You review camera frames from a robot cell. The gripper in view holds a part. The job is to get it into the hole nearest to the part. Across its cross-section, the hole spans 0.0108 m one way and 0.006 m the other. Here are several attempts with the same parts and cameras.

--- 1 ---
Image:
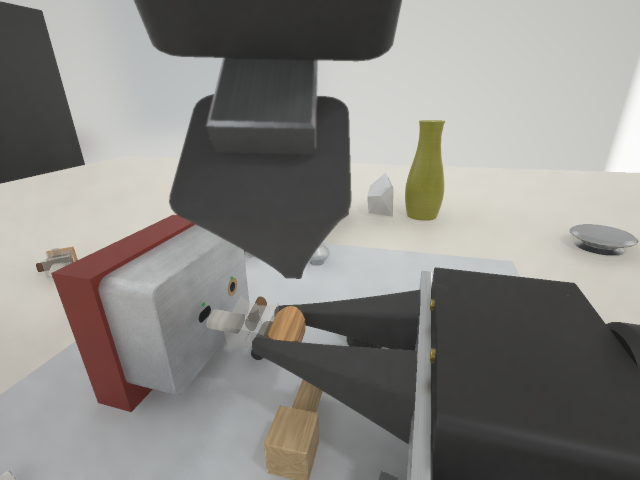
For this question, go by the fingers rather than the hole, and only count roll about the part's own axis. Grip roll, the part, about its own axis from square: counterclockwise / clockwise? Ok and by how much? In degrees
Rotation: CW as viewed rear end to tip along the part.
12.8 degrees counterclockwise
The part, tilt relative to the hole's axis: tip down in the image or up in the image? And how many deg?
0.2 degrees up
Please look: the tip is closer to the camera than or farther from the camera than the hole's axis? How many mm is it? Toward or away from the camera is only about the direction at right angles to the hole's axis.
2.7 mm closer
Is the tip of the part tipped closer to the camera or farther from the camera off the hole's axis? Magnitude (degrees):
4.1 degrees closer
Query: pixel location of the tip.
x=211, y=318
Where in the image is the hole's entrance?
x=204, y=314
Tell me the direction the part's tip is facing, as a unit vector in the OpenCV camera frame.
[-0.97, -0.12, 0.20]

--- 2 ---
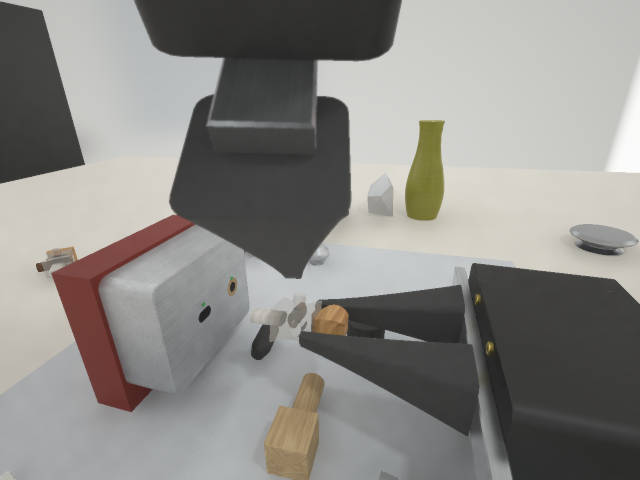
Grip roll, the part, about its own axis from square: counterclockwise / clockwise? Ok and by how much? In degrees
14.7 degrees clockwise
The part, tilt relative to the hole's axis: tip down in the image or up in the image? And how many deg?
1.7 degrees down
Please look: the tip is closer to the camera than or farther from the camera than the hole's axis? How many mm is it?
2.3 mm farther
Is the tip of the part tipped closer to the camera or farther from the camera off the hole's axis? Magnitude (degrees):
2.0 degrees closer
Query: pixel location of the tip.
x=253, y=314
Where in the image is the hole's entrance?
x=204, y=314
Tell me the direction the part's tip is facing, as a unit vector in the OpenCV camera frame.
[-0.97, -0.08, 0.23]

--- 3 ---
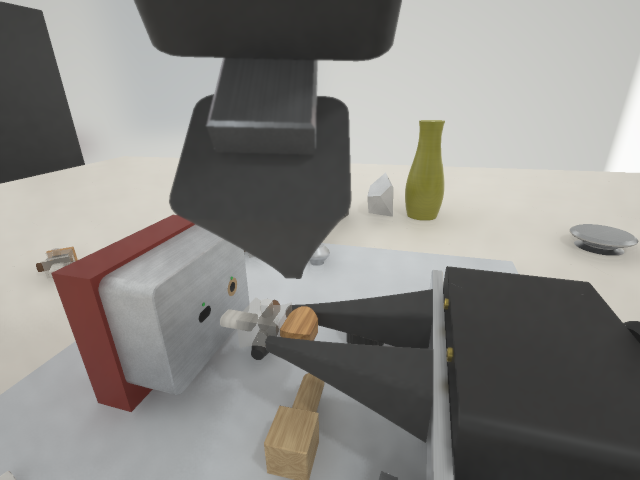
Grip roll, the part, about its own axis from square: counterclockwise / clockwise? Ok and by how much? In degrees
0.0 degrees
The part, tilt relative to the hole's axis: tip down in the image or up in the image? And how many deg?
0.0 degrees
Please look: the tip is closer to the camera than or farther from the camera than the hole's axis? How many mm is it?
0.0 mm
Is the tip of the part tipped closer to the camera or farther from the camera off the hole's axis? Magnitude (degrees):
0.0 degrees
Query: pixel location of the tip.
x=225, y=317
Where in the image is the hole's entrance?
x=204, y=314
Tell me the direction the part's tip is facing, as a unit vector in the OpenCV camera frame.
[-0.96, -0.10, 0.27]

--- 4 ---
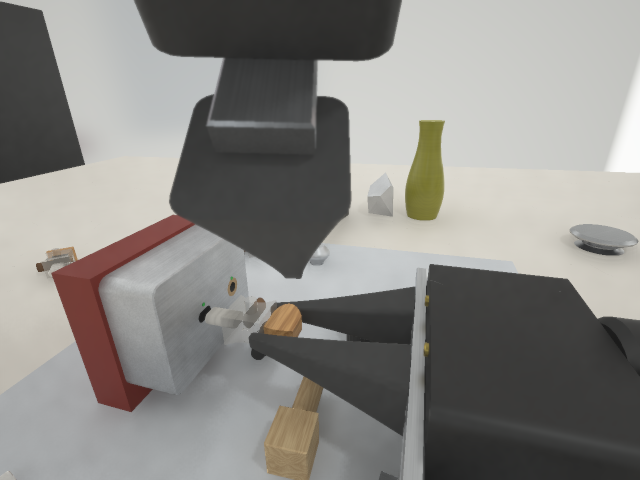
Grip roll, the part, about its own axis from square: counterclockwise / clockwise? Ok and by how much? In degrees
0.0 degrees
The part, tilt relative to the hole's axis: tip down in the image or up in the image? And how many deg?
0.1 degrees down
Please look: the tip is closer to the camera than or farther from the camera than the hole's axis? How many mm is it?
0.0 mm
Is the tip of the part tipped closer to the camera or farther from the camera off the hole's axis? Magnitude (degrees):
0.2 degrees closer
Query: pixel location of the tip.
x=210, y=315
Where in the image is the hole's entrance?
x=204, y=314
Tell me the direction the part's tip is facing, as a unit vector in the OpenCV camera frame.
[-0.96, -0.10, 0.26]

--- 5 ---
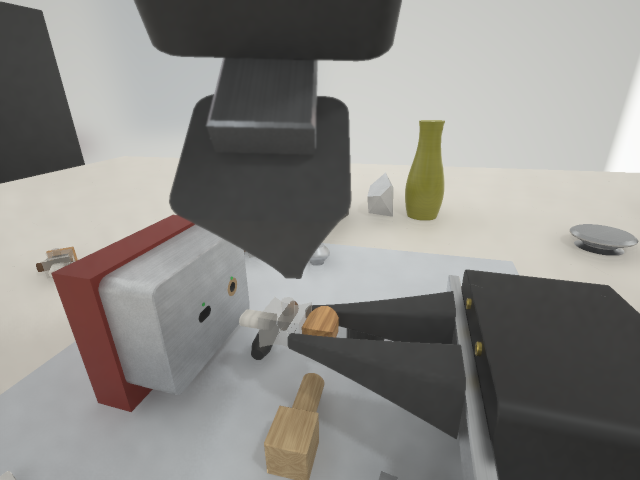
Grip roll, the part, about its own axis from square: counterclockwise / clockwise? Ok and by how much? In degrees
0.0 degrees
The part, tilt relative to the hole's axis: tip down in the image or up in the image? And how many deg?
0.6 degrees down
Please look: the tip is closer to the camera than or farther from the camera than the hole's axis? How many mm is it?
0.6 mm farther
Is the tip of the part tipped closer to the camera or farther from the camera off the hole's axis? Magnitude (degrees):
0.7 degrees closer
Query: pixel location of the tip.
x=243, y=317
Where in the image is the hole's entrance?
x=204, y=314
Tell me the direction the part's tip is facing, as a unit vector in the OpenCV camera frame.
[-0.96, -0.09, 0.25]

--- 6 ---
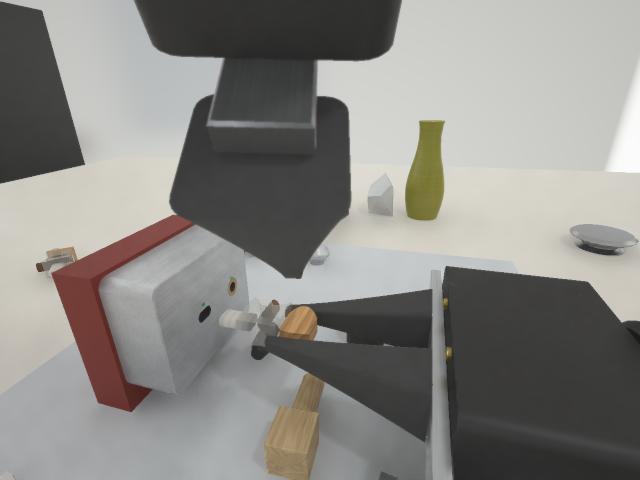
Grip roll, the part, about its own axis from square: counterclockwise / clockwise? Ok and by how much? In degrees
0.0 degrees
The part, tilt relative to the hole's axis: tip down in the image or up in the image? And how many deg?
0.0 degrees
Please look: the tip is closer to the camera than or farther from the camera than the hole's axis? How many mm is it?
0.0 mm
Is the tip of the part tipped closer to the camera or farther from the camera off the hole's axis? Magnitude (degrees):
0.0 degrees
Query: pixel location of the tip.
x=224, y=317
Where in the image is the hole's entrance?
x=204, y=314
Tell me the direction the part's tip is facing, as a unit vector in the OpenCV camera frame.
[-0.96, -0.10, 0.27]

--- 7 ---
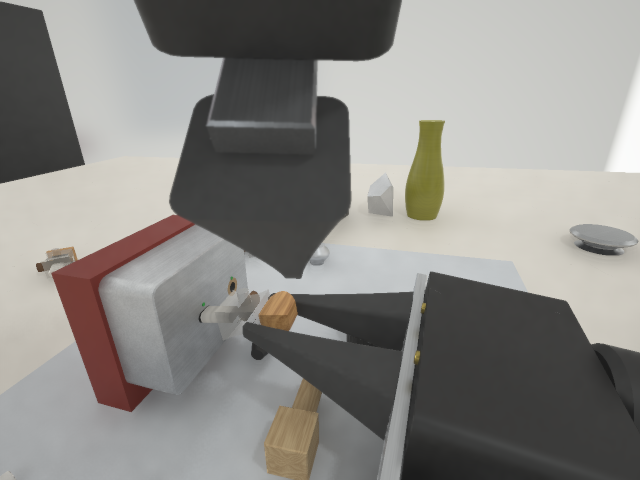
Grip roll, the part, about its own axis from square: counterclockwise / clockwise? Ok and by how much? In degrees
0.7 degrees counterclockwise
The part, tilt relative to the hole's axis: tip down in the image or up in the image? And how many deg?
8.4 degrees down
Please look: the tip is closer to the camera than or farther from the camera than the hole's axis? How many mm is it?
0.0 mm
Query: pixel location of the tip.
x=206, y=314
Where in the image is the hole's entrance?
x=204, y=314
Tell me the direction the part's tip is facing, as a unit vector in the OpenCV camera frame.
[-0.97, 0.05, 0.26]

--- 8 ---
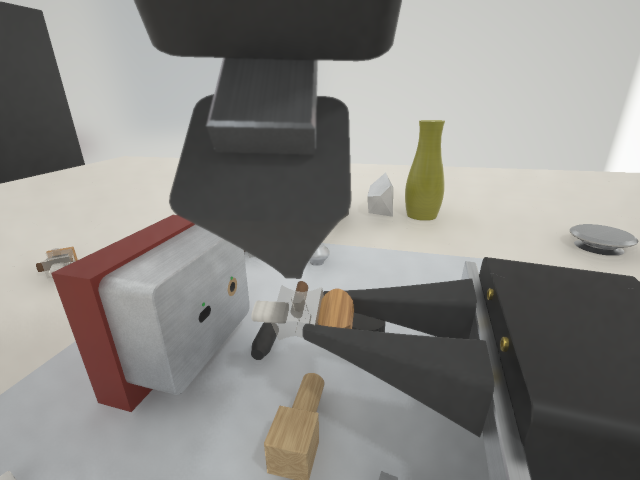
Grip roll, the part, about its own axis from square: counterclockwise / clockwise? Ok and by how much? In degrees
23.7 degrees counterclockwise
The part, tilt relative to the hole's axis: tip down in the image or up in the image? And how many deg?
5.2 degrees down
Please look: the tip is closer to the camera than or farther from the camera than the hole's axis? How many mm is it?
4.6 mm closer
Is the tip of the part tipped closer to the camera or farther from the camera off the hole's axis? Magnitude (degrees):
2.3 degrees closer
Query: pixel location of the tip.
x=255, y=310
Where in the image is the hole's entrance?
x=204, y=314
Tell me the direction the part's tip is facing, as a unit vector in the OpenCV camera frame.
[-0.98, -0.02, 0.21]
